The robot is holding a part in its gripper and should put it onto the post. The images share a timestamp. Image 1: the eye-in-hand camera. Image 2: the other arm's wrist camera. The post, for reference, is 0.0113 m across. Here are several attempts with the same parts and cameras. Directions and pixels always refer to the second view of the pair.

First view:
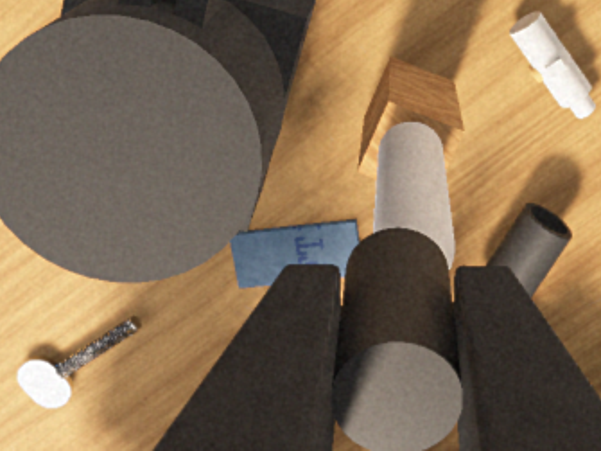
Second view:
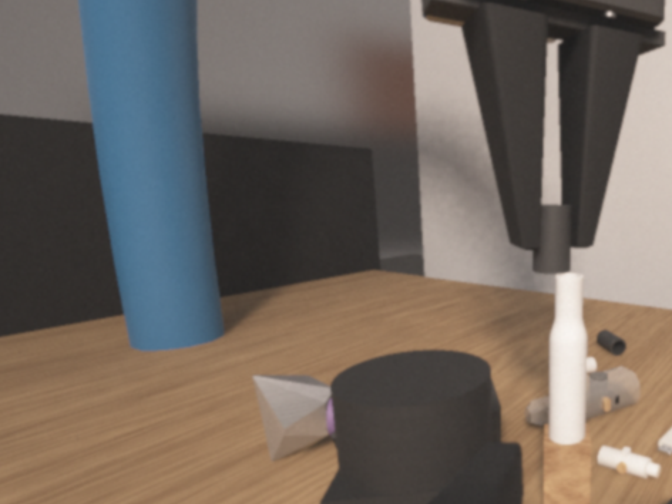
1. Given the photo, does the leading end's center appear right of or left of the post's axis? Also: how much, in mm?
left, 7.4 mm
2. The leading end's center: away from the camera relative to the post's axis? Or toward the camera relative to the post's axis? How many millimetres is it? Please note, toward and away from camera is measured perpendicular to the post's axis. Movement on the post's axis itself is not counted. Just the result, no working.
away, 9.5 mm

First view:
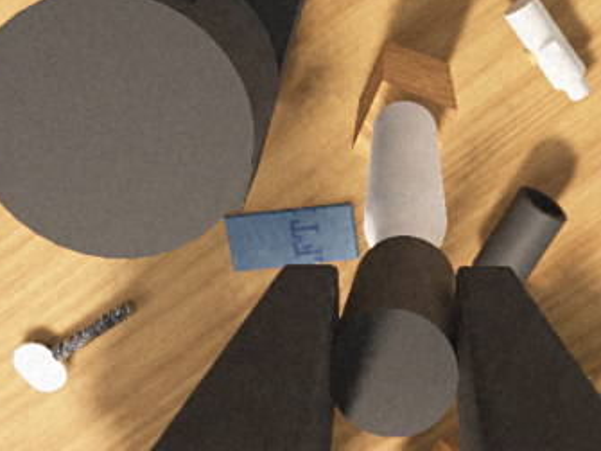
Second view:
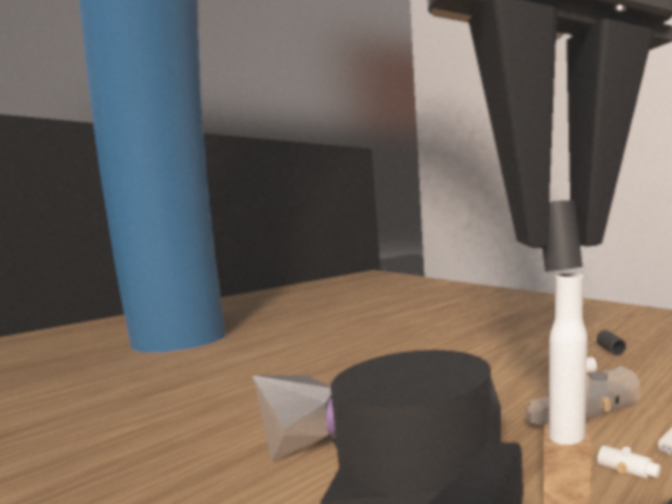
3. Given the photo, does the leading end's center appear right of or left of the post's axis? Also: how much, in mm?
left, 2.2 mm
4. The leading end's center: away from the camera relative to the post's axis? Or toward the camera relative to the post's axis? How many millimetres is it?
away, 4.5 mm
